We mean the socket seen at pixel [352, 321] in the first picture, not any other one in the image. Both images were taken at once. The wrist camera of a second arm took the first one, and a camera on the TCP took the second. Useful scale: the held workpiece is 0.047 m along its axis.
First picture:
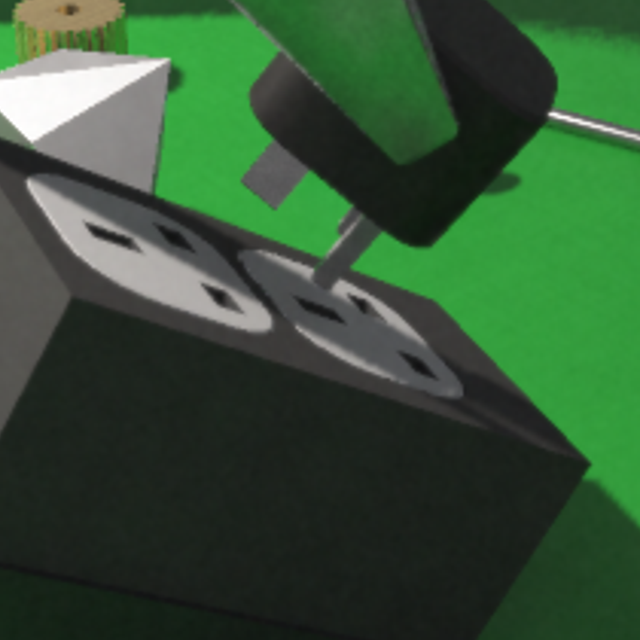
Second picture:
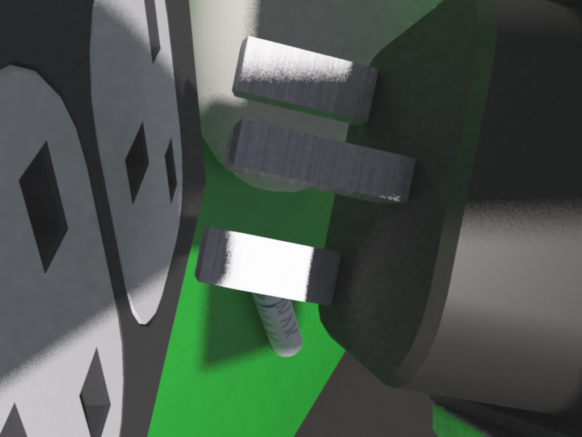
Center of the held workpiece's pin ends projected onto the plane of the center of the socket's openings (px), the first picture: (261, 276)
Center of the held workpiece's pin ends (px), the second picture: (223, 152)

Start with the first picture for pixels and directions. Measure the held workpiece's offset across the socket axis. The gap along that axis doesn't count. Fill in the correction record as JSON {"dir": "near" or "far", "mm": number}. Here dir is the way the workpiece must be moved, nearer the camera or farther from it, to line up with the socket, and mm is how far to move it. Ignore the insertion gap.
{"dir": "far", "mm": 4.9}

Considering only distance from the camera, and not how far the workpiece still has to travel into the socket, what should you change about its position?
Move it farther from the camera

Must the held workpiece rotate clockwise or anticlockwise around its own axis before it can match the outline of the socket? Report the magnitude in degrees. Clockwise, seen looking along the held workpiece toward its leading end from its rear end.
Anticlockwise, 34°

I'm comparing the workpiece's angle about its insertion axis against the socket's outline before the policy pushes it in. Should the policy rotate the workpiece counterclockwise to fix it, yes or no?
Yes.
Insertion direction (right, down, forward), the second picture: [-1.00, 0.00, 0.01]

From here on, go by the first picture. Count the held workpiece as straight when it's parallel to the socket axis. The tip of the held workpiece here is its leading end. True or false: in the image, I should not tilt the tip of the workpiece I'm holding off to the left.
True
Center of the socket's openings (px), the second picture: (149, 133)
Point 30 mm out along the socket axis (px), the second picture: (381, 133)
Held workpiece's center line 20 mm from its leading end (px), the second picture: (408, 192)
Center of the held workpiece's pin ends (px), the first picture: (292, 220)
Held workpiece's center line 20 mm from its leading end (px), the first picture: (362, 139)
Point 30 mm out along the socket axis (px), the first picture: (435, 178)

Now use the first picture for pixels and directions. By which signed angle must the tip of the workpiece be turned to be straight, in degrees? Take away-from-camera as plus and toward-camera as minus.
-11°
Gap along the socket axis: 11.7 mm
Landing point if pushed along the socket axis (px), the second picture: (108, 152)

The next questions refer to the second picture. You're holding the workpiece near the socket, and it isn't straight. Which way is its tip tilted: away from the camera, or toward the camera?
toward
